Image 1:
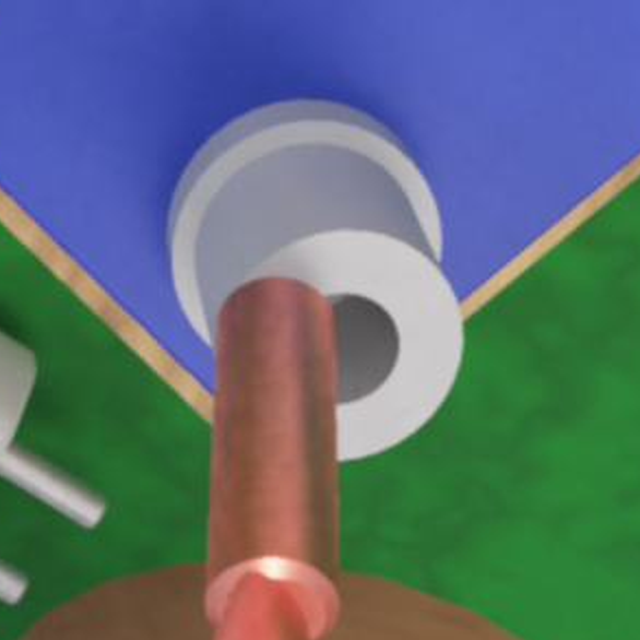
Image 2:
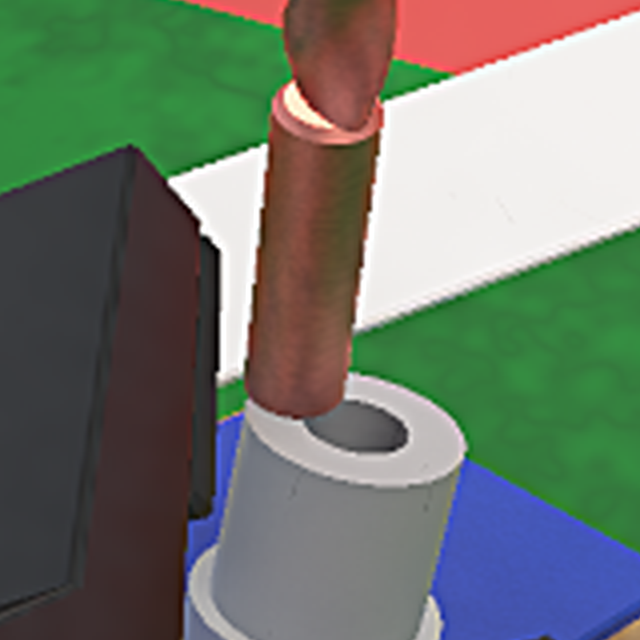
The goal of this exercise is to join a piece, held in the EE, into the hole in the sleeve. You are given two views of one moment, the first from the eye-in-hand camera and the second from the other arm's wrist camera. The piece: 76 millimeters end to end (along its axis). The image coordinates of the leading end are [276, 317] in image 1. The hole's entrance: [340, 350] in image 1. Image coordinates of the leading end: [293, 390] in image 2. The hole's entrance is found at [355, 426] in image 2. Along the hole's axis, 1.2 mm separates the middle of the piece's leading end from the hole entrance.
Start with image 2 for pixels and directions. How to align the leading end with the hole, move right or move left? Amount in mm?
6.5 mm right

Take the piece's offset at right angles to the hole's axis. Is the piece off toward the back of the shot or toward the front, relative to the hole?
Toward the back

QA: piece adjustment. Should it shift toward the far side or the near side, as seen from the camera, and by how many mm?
Near side, 2.0 mm

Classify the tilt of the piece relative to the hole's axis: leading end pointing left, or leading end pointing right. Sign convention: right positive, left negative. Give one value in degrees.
+3

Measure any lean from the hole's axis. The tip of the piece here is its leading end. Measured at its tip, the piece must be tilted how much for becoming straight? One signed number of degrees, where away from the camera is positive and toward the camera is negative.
-15°

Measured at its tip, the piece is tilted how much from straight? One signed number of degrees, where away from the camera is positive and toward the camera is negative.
+15°

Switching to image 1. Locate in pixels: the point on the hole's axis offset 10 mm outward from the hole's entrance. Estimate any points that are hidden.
[358, 404]

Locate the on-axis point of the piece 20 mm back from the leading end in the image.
[274, 482]

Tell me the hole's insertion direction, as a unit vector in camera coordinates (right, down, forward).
[-0.12, -0.61, 0.79]

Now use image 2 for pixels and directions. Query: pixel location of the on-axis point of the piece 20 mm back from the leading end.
[313, 227]

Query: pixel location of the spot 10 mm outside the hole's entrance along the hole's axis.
[376, 333]

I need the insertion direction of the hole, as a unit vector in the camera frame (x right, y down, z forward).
[-0.18, 0.87, 0.46]

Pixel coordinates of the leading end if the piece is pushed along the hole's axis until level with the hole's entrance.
[291, 401]

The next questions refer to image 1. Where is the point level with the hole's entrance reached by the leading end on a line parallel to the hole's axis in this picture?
[274, 311]
